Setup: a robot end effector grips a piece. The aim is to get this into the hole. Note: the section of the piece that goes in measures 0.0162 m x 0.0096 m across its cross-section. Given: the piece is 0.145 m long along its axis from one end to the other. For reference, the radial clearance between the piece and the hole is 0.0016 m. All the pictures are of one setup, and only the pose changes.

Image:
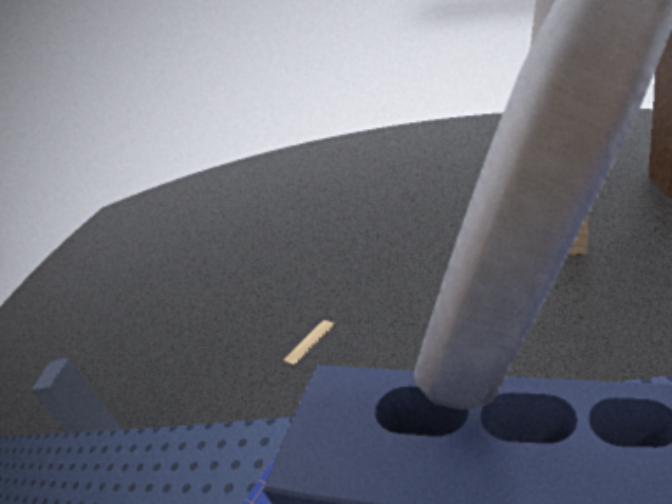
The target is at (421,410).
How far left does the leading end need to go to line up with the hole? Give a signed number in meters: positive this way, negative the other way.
0.0061

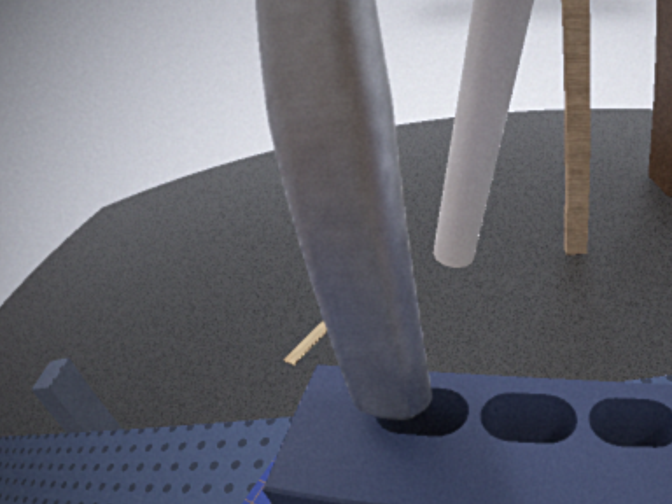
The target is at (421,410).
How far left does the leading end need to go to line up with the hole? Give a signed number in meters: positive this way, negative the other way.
-0.0052

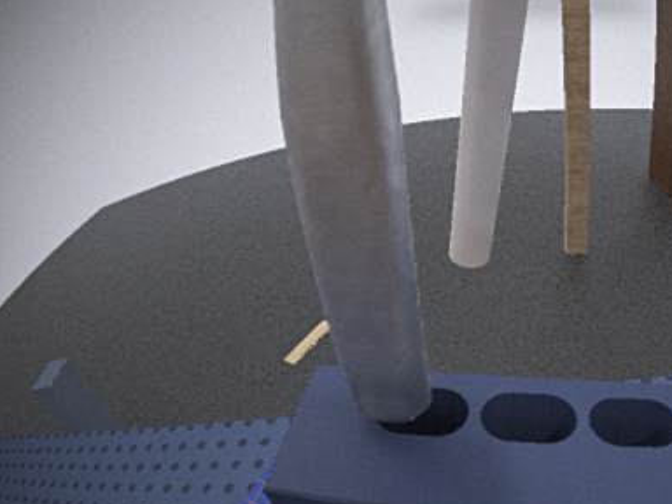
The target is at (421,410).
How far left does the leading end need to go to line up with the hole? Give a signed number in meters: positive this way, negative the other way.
-0.0054

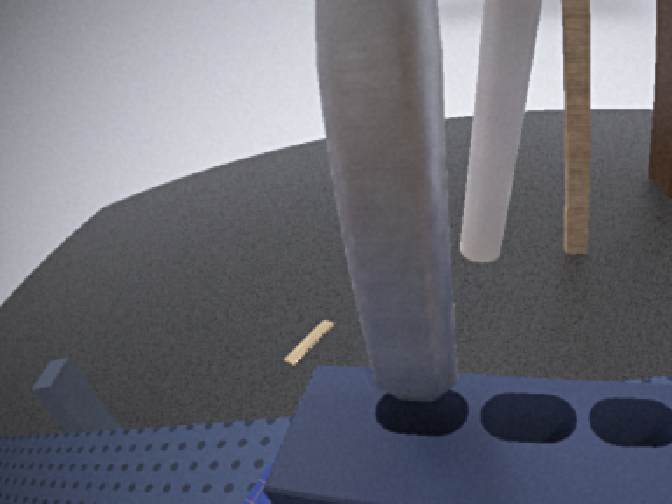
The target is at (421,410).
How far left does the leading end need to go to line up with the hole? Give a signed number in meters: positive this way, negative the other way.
0.0000

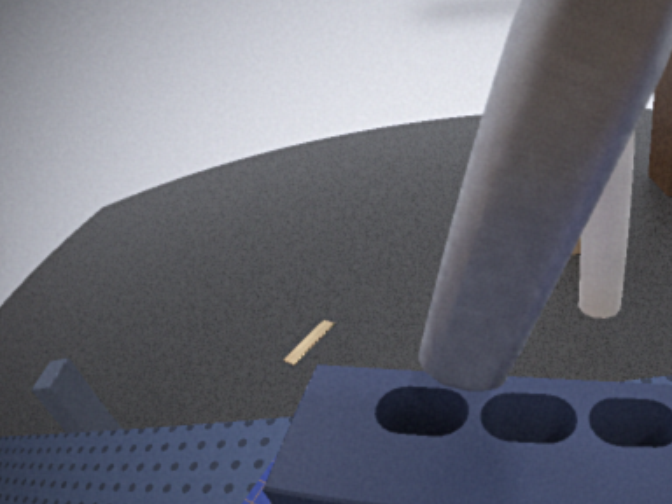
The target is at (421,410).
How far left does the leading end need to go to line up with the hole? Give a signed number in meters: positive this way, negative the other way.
0.0081

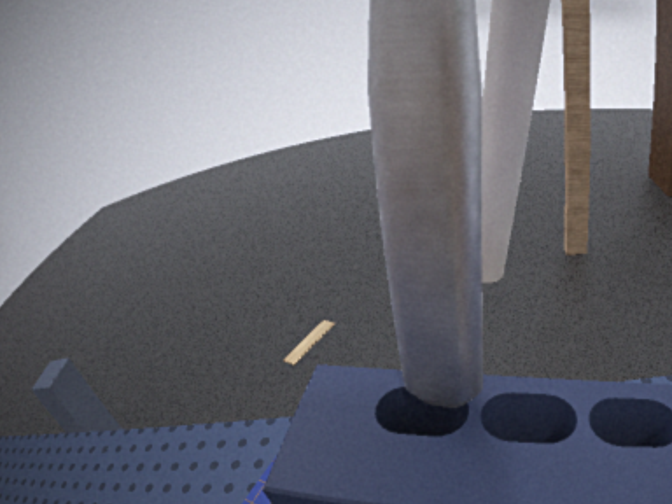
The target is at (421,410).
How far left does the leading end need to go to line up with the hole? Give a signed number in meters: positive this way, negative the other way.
0.0051

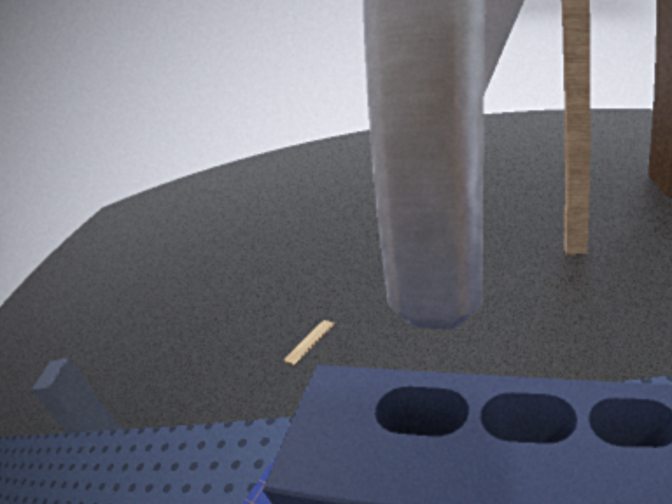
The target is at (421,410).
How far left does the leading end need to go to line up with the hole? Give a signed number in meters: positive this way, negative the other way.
0.0050

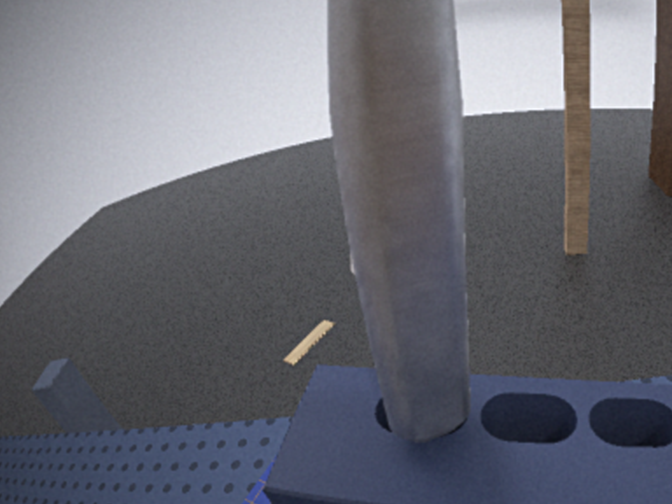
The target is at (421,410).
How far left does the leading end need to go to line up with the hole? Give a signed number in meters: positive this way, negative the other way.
0.0015
